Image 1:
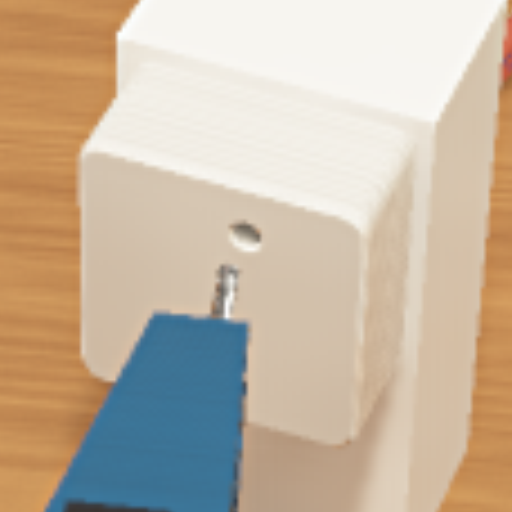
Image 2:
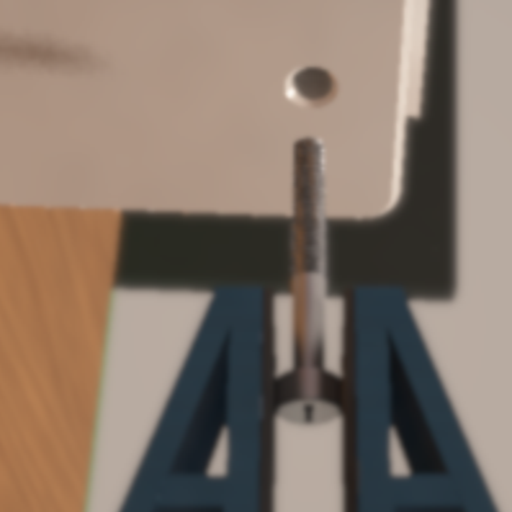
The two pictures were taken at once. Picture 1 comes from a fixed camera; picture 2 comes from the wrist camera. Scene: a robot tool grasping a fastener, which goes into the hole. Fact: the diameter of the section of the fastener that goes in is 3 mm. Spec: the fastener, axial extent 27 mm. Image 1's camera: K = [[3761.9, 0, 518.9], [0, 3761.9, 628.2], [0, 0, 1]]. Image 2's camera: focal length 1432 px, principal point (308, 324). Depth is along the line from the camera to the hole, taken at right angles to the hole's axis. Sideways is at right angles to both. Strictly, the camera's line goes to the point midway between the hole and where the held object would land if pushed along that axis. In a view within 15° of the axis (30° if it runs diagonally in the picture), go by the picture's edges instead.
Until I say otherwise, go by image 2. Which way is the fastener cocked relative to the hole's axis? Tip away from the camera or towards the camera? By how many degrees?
Towards, 14°
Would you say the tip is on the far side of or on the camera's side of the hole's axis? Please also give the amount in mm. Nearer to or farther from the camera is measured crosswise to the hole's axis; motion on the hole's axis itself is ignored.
Far side, 0.6 mm
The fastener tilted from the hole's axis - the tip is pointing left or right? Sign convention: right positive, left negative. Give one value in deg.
-3
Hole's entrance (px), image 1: (245, 236)
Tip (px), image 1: (229, 271)
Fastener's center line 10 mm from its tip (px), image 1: (220, 317)
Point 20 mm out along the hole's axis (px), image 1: (192, 326)
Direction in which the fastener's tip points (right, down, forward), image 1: [0.07, -0.69, 0.72]
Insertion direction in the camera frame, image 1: [0.31, -0.68, 0.67]
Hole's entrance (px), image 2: (311, 87)
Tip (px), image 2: (308, 145)
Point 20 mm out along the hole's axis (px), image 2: (301, 234)
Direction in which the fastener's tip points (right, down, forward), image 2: [0.00, -0.89, 0.46]
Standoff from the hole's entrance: 7.7 mm
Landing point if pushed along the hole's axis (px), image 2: (312, 92)
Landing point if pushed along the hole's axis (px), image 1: (249, 237)
